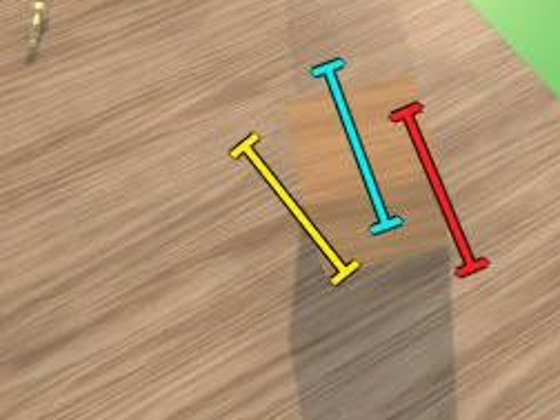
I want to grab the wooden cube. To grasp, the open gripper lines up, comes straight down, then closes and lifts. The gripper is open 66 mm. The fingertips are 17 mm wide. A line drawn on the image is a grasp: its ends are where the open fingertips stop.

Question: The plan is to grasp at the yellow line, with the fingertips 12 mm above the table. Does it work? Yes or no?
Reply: No
